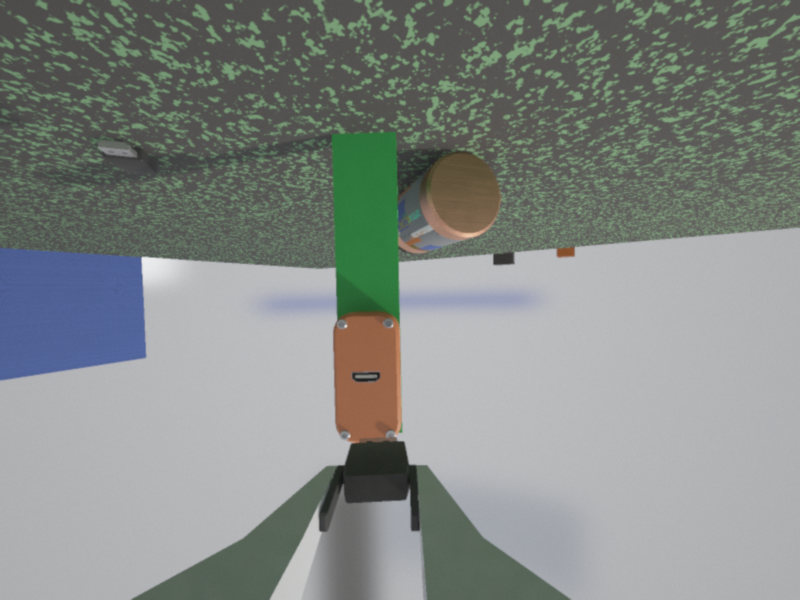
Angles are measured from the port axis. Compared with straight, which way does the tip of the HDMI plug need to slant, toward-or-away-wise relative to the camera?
Toward the camera
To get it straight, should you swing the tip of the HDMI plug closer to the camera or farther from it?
closer
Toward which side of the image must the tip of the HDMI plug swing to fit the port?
Right
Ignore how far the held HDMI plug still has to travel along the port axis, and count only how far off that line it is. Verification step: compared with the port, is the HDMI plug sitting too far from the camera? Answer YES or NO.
YES
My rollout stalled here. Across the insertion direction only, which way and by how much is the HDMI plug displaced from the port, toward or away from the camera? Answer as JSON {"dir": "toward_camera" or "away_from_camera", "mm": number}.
{"dir": "away_from_camera", "mm": 9.3}
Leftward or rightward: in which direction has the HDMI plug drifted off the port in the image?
Rightward
